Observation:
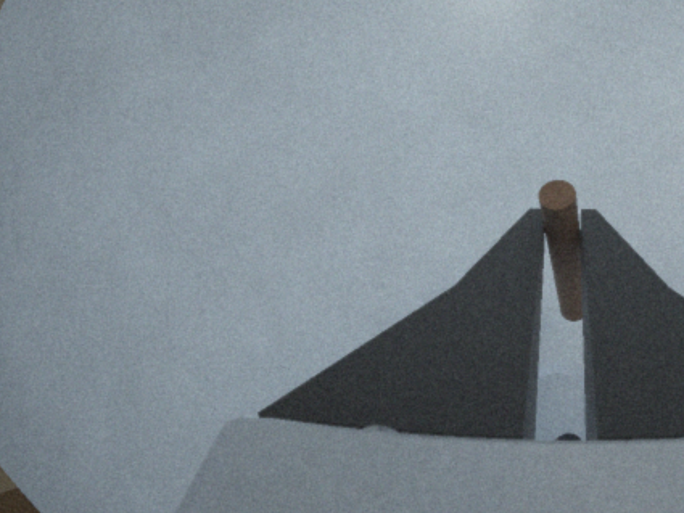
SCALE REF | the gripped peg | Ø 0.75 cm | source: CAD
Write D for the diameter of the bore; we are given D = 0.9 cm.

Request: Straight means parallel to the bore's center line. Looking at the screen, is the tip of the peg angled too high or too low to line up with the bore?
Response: Too low

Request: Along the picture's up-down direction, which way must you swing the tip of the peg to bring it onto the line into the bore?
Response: Upward

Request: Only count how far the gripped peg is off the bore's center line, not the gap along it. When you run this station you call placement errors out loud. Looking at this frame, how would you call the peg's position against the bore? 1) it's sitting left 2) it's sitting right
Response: 2

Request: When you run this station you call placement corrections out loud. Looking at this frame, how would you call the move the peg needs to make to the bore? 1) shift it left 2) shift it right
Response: 1

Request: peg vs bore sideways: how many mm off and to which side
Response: 1.7 mm, right

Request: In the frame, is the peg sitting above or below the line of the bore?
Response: Above

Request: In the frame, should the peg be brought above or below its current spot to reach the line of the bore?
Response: Below

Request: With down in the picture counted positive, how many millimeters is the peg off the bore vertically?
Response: -41.1 mm
